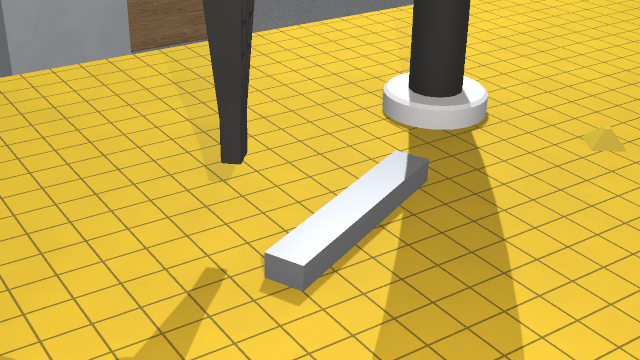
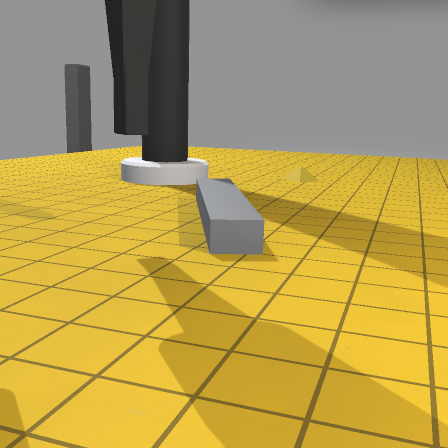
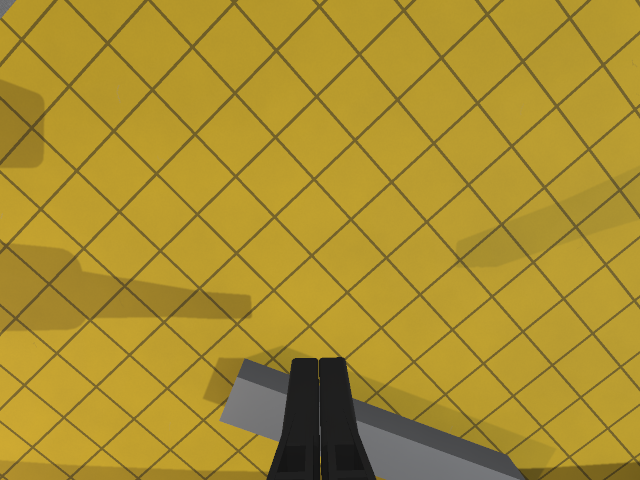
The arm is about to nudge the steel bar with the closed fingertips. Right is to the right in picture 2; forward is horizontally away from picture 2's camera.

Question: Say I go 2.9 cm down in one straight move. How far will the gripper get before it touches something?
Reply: All the way
